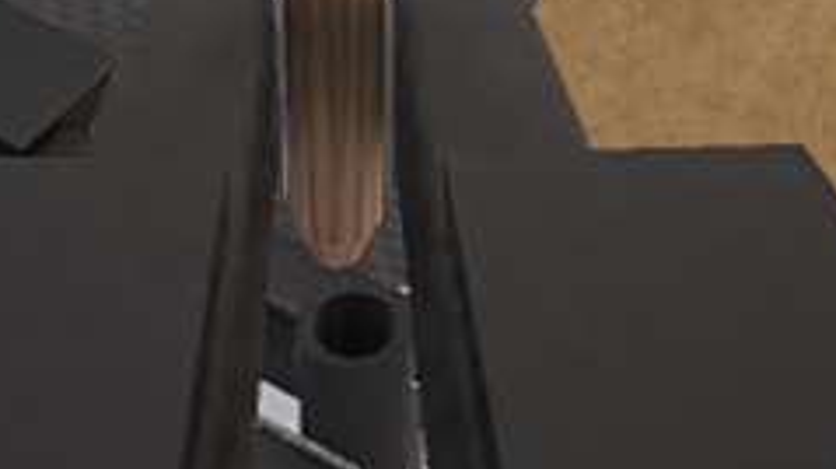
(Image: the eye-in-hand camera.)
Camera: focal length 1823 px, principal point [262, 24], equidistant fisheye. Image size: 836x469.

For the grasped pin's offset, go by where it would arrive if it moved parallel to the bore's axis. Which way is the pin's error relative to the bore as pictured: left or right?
Left
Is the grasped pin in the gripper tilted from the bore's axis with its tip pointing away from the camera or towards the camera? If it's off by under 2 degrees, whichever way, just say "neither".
Towards
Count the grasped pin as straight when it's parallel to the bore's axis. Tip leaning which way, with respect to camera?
Toward the camera.
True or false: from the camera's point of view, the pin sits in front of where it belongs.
True
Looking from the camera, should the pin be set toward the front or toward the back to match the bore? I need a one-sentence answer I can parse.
It should be set toward the back.
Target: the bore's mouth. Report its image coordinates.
[354, 324]
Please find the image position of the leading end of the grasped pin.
[337, 251]
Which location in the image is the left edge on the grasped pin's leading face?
[314, 251]
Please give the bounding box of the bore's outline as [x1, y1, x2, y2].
[312, 292, 396, 358]
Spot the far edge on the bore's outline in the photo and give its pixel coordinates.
[353, 292]
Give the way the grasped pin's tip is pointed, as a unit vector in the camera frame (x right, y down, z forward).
[0.04, 0.80, 0.60]
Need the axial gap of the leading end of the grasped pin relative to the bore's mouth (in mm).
18.4
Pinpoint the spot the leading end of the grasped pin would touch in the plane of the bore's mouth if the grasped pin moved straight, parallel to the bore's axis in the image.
[338, 354]
